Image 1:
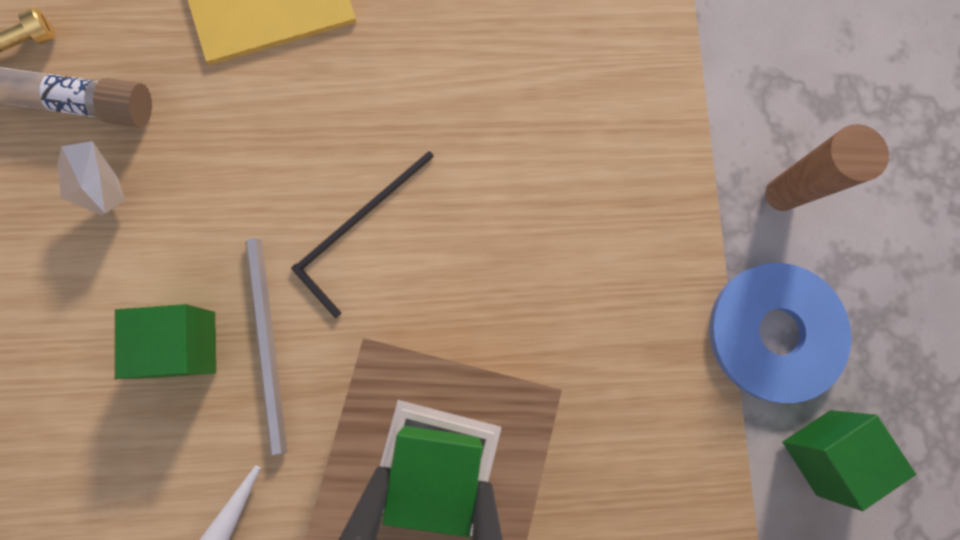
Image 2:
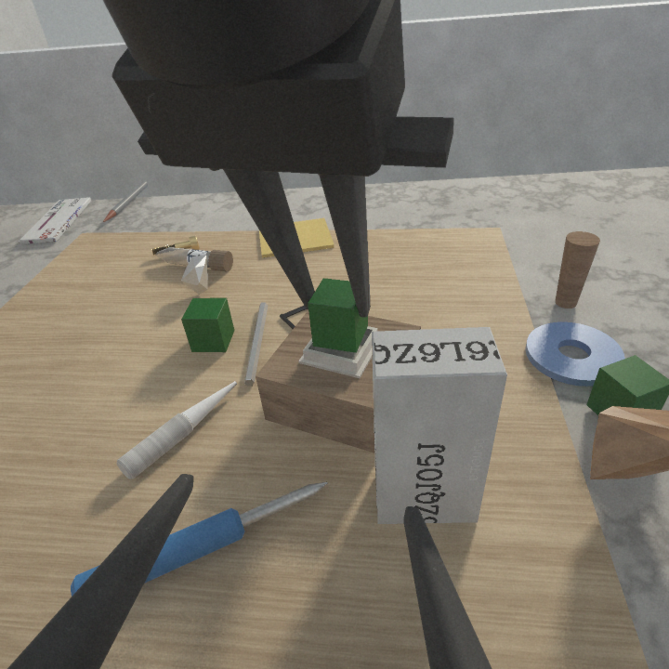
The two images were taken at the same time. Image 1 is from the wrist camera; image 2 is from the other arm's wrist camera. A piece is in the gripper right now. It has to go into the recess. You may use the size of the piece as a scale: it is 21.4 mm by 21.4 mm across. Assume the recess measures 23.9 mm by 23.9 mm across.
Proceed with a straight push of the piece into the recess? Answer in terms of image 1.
No. Roll the piece 6 degrees clockwise, as seen from its tail end. Then push it straight in.
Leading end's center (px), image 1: (435, 469)
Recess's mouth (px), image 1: (435, 470)
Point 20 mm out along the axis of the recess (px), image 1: (433, 482)
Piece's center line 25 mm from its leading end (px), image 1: (432, 485)
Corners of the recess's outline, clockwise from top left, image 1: (405, 418), (486, 439), (465, 523), (382, 502)
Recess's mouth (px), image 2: (340, 339)
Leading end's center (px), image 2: (341, 336)
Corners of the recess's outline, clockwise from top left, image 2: (328, 320), (372, 329), (354, 359), (308, 348)
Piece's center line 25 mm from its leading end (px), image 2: (337, 292)
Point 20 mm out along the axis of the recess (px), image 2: (338, 305)
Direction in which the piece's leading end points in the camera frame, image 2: [0.07, 0.78, 0.62]
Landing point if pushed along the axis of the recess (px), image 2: (341, 338)
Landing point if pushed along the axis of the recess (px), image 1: (435, 468)

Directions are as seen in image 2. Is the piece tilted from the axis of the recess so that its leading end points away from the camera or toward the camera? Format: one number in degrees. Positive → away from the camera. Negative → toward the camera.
0
